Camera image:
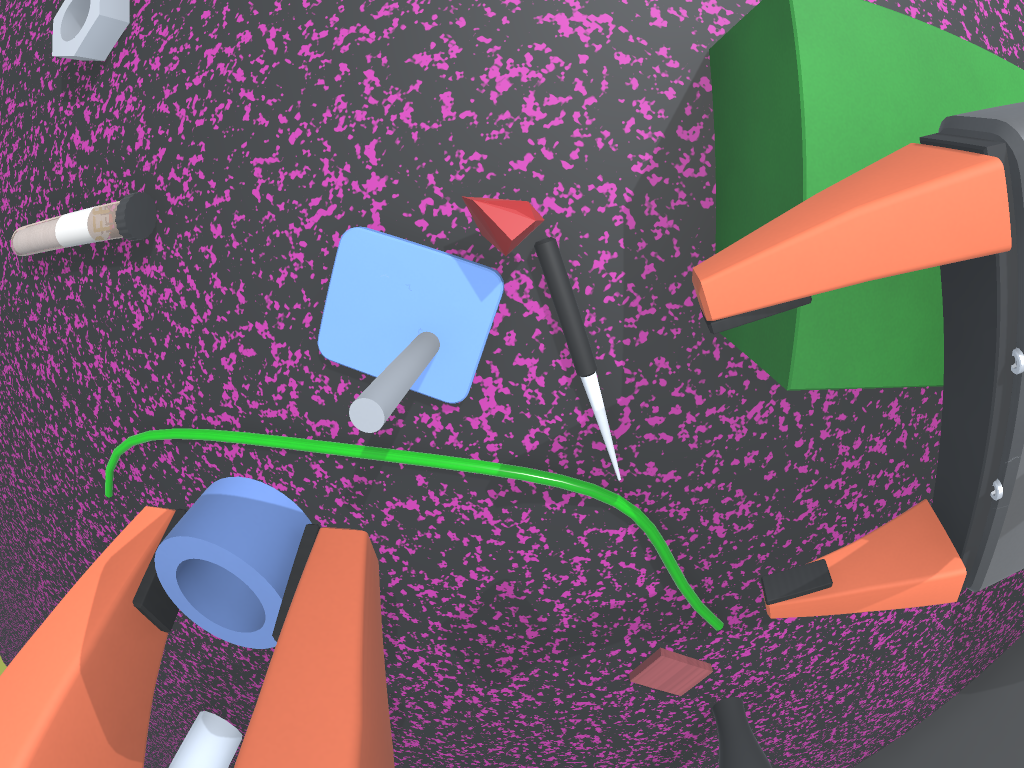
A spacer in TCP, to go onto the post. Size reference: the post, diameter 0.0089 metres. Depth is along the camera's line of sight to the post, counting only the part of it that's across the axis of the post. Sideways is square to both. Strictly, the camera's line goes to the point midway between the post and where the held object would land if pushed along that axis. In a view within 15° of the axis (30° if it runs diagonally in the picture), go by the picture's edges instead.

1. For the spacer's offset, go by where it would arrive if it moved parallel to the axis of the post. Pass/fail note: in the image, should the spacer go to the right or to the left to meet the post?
To the right

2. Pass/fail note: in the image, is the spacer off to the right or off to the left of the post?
Off to the left

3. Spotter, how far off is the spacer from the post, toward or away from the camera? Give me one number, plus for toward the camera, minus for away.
-3.0 mm

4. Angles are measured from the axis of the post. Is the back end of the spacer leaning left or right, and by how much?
Right, 4°
